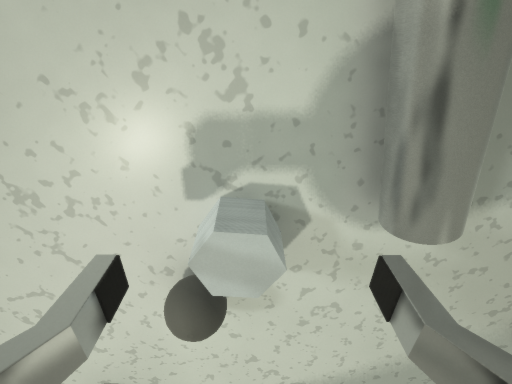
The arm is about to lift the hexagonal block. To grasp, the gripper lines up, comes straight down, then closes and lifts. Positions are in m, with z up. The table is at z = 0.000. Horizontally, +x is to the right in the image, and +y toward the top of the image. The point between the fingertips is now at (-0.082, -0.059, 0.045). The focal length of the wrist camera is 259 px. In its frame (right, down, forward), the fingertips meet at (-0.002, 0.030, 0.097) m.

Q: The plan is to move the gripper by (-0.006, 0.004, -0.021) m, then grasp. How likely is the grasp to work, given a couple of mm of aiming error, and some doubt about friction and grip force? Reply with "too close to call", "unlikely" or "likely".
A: too close to call

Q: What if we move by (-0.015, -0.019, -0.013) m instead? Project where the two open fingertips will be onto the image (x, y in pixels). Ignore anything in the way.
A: (114, 280) and (320, 280)

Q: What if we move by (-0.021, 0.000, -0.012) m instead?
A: (86, 250) and (312, 250)

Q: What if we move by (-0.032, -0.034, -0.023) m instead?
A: (97, 287) and (280, 287)

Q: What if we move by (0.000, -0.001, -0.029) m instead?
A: (151, 227) and (348, 227)

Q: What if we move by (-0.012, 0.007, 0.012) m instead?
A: (65, 282) and (357, 282)
